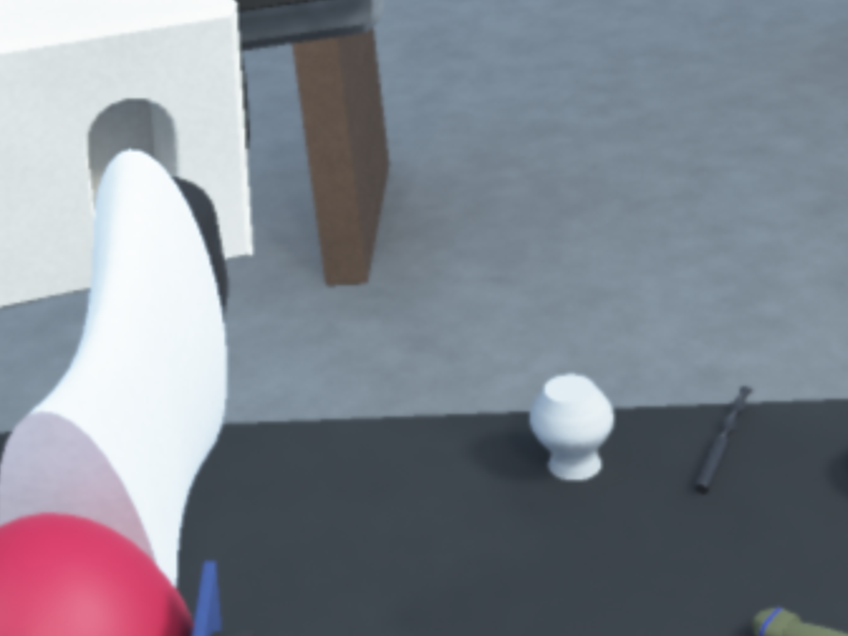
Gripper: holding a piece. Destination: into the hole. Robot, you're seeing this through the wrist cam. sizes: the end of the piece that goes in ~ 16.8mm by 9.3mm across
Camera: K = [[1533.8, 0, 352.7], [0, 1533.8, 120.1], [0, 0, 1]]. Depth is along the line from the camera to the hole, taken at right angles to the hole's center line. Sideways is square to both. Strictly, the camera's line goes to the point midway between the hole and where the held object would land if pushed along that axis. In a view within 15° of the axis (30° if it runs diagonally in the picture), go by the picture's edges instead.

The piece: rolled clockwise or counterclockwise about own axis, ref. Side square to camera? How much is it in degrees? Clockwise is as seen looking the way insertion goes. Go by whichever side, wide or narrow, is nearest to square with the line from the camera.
Counterclockwise, 21 degrees

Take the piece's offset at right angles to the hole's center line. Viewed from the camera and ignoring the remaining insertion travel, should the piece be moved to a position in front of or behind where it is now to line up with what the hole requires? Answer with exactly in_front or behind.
behind

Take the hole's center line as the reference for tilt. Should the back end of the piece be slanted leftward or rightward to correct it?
It should be slanted rightward.

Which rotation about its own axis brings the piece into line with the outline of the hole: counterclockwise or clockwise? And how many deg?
Clockwise, 5 degrees

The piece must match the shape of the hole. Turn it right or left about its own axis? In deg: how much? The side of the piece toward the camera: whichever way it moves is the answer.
Right, 5 degrees

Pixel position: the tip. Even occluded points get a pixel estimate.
(177, 247)

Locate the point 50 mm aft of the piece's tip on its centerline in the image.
(90, 606)

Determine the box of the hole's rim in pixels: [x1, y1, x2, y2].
[87, 100, 179, 239]

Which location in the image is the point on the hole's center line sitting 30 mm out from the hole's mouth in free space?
(207, 301)

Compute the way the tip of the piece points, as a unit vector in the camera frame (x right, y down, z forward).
[0.02, -0.43, 0.90]

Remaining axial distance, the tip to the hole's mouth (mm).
24.6 mm

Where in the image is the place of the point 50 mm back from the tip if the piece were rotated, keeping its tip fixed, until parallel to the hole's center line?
(357, 572)

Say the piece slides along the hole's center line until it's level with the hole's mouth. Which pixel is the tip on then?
(121, 146)

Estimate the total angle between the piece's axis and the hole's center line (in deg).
22 degrees
